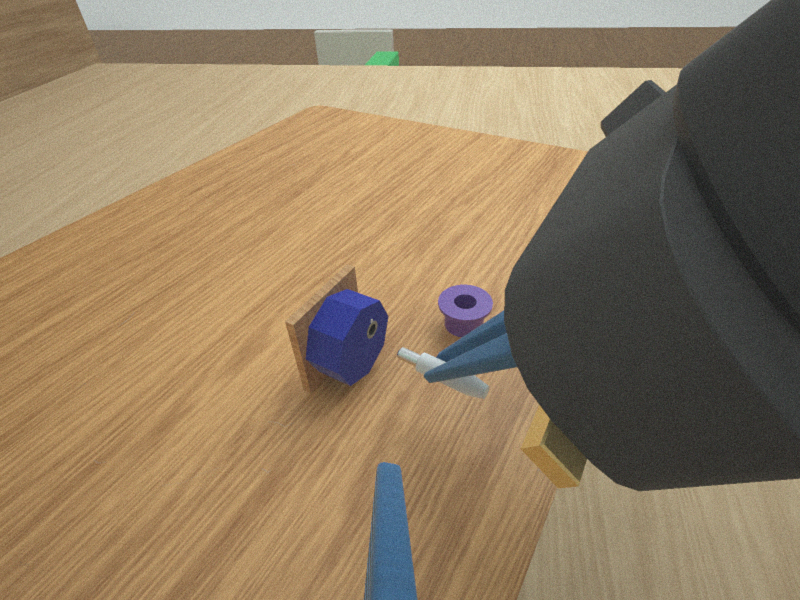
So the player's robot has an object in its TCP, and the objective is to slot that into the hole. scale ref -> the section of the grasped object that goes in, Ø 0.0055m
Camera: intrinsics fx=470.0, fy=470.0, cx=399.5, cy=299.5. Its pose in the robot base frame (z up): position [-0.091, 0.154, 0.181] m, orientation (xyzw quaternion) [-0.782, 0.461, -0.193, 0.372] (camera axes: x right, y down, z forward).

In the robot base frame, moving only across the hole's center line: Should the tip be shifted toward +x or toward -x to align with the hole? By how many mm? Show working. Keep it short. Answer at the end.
Move toward the bottom of the picture ≈ -5.0 mm, along [-0.78, 0.00, -0.63]
Move further from the camera ≈ 8.2 mm, along [0.63, 0.00, -0.78]
x: -5.0 × -0.78 + 8.2 × 0.63 = 9.1 mm
Answer: 9.1 mm +x
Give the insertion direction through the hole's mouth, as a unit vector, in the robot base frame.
[0.00, 1.00, 0.00]
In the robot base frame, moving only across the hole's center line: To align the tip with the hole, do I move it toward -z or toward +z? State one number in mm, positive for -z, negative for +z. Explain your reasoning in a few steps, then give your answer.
Move toward the bottom of the picture ≈ -5.0 mm, along [-0.78, 0.00, -0.63]
Move further from the camera ≈ 8.2 mm, along [0.63, 0.00, -0.78]
z: -5.0 × -0.63 + 8.2 × -0.78 = -3.2 mm
Answer: 3.2
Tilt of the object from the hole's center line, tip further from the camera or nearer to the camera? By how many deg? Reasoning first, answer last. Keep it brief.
If it were straight, the object would be seen about 68° from end-on
It's seen about 66° from end-on
Its rear end leans 68 - 66 = 2° nearer to the camera, so its tip points further from the camera
Answer: 2° further
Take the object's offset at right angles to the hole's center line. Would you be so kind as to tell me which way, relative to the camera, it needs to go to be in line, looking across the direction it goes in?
Away from the camera
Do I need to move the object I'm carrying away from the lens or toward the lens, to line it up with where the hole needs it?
I need to move it away from the lens.
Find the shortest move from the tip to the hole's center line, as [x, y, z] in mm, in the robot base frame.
[9.0, 0.0, -3.2]
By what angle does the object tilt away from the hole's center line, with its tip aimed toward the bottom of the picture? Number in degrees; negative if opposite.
-3
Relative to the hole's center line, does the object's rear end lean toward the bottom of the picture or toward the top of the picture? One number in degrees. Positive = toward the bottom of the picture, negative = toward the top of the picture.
3
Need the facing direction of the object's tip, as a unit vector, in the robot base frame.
[0.07, 1.00, 0.00]
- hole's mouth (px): (372, 329)
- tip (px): (399, 352)
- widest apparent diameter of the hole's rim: 12 px
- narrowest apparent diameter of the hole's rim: 5 px
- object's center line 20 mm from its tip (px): (439, 370)
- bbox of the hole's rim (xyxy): [368, 323, 375, 335]
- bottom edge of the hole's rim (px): (369, 335)
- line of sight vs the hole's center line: 64°
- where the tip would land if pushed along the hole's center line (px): (361, 336)
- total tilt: 4°
